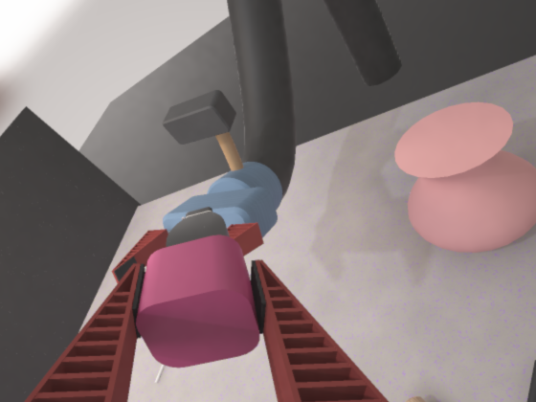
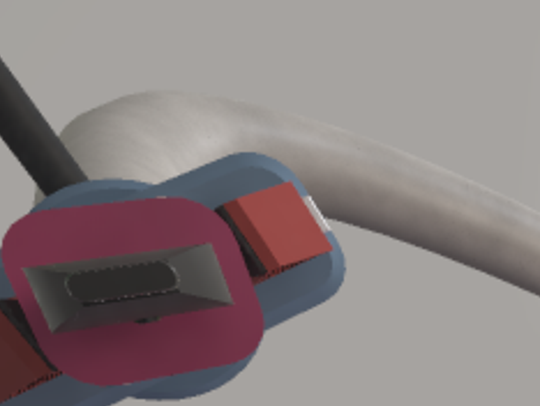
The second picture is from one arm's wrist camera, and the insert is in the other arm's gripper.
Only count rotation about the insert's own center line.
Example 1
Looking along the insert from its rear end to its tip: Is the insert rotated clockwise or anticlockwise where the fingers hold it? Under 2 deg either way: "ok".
Anticlockwise
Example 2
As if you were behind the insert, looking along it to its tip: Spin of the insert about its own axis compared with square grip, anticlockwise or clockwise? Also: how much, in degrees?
16 deg anticlockwise
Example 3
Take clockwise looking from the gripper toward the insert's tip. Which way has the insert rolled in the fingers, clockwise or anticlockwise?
Anticlockwise
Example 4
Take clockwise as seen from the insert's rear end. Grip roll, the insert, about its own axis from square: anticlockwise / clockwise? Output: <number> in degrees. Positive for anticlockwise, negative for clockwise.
16
